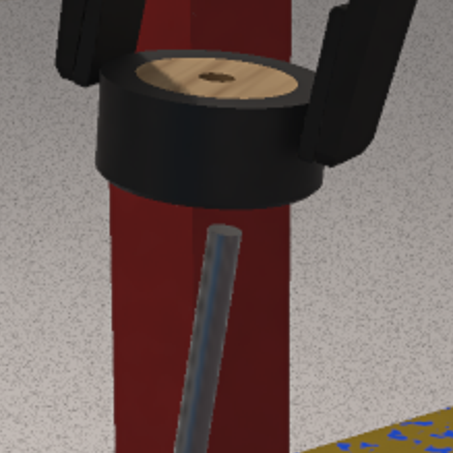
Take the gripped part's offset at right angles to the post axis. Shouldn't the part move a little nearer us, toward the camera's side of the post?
Yes
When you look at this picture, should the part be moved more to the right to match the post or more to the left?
right
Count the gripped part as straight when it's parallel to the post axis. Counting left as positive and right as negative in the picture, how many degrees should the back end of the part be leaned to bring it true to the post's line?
-4°
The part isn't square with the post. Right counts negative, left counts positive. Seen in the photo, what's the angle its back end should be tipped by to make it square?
-4°
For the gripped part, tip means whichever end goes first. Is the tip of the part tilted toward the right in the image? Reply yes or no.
yes
